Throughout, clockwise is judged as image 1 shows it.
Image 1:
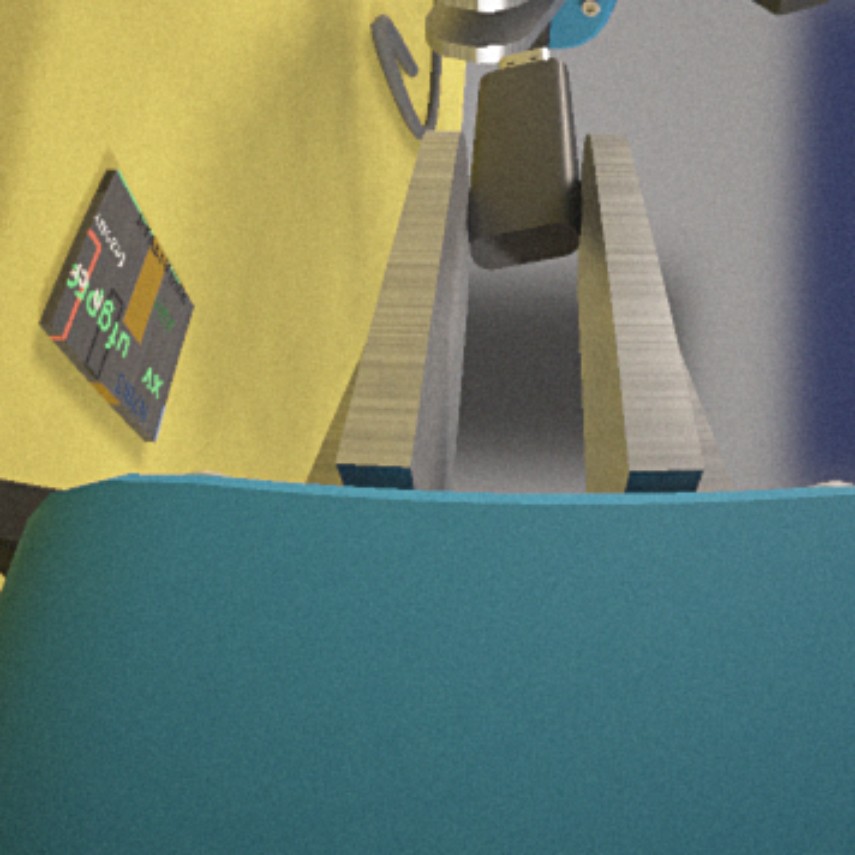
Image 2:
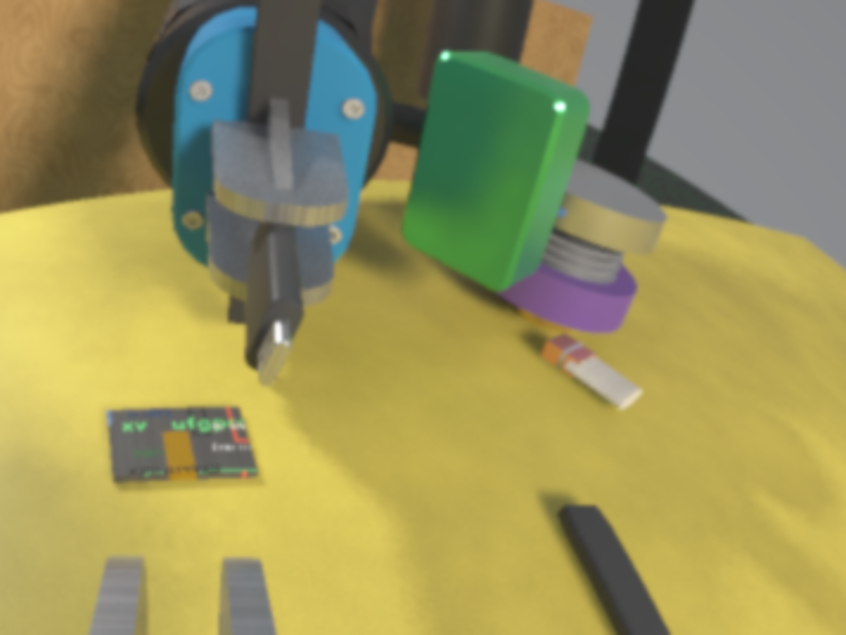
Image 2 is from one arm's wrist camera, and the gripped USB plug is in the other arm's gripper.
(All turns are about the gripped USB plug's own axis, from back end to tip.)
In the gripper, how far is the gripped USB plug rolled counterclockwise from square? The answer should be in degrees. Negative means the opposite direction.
15
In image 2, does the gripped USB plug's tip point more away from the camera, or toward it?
toward
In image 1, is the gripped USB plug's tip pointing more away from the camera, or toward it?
away
